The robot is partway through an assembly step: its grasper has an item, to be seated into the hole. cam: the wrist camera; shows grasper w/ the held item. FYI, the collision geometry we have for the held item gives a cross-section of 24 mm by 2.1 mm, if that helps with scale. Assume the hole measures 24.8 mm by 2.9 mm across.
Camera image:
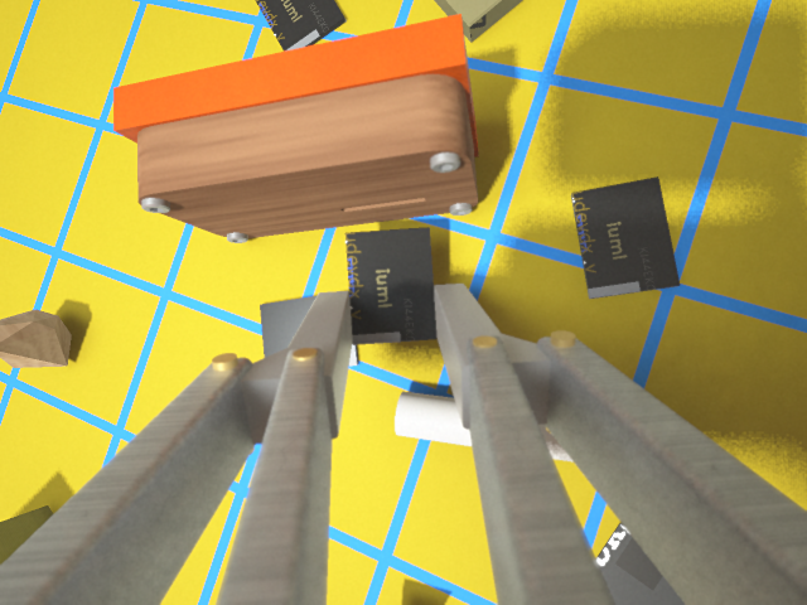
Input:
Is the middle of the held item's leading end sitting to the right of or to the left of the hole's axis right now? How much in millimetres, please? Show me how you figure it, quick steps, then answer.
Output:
Leading end at (387,230), hole at (382,205)
Gap along the axis ≈ 7.6 mm
Pushed straight in, it lands at (385,204)
Its miss has a component of 3.1 px to the right
Scale that way ≈ 3.48 px/mm
Offset = 3.1 / 3.48 = 0.9 mm
Answer: Right, 0.9 mm
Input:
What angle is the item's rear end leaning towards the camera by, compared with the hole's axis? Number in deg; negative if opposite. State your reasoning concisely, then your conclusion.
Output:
If it were straight, the item would be seen about 75° from end-on
It's seen about 82° from end-on
Its rear end leans 82 - 75 = 7° further from the camera, so its leading end points nearer to the camera
Answer: -7
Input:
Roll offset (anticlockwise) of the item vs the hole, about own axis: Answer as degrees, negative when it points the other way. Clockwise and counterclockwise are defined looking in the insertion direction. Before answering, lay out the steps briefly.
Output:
Across its leading end, its midline runs from (345,233) to (429,227)
Matched to the hole, that would run from (347,234) to (428,226)
So it's rolled about 13° clockwise
Answer: -13
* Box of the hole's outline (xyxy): [340, 197, 425, 211]
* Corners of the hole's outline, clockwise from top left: (340,209), (424,197), (425,201), (343,211)
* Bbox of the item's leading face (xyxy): [345, 226, 429, 233]
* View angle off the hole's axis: 72°
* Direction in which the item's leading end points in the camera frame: [-0.07, -1.00, -0.01]
